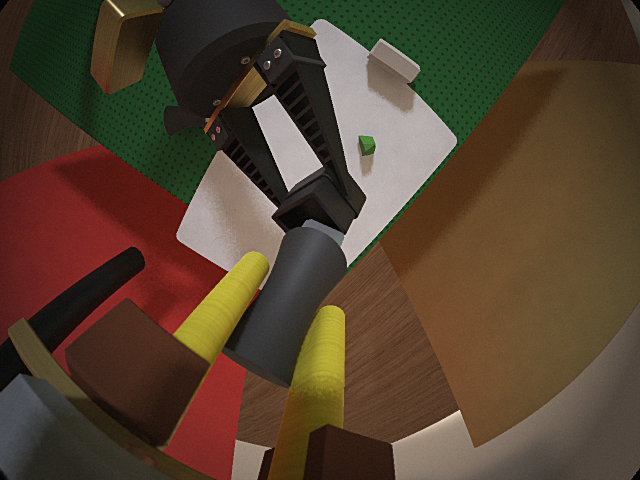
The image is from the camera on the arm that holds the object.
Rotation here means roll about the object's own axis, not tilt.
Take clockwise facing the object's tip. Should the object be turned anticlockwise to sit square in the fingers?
Yes
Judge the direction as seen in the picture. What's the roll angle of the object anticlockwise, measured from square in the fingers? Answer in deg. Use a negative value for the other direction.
19
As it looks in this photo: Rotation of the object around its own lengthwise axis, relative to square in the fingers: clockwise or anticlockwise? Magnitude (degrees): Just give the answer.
Anticlockwise, 19 degrees
